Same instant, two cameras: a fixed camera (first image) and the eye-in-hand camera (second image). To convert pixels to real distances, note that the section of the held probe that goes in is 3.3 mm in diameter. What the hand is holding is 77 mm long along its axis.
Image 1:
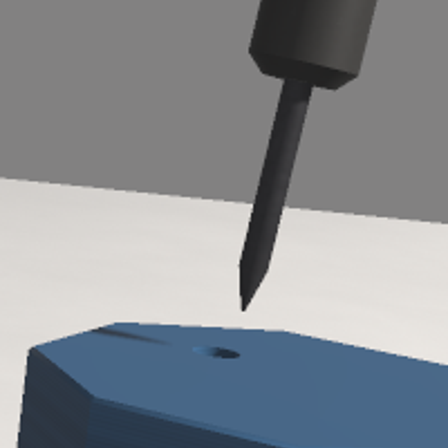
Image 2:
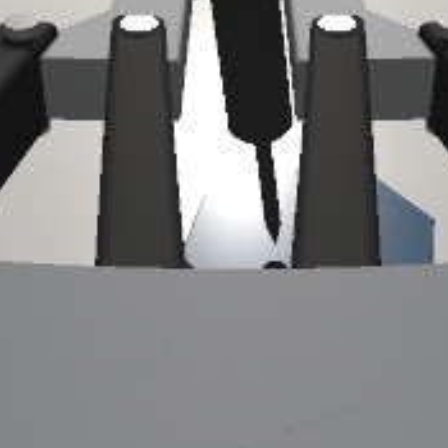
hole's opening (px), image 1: (216, 352)
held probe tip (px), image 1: (242, 310)
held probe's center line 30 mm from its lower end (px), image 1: (308, 44)
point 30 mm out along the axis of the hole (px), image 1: (252, 83)
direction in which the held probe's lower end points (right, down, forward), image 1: [-0.22, 0.97, 0.09]
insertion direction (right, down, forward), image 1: [-0.11, 0.98, 0.18]
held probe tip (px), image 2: (275, 243)
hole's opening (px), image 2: (275, 269)
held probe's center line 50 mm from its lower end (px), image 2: (247, 16)
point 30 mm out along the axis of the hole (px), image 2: (278, 150)
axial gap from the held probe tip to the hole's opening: 5 mm
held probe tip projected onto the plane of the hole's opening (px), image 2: (274, 261)
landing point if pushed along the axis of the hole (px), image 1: (236, 355)

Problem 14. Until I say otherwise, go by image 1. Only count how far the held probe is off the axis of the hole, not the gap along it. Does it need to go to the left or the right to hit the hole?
left

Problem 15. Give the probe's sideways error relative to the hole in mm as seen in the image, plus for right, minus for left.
+2 mm

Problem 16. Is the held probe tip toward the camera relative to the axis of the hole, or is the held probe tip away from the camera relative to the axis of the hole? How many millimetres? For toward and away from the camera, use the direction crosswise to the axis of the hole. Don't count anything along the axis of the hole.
0 mm

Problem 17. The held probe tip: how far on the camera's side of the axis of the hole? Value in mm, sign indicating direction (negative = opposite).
0

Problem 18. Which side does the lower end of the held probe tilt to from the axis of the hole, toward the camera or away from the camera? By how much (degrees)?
toward, 6°

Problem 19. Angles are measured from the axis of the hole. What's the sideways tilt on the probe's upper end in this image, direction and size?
Right, 6°

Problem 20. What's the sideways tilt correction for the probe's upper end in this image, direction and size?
Left, 6°

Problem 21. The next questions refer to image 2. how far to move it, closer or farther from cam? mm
closer, 2 mm

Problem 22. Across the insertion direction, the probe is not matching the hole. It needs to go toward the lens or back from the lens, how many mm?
Toward the lens, 2 mm.
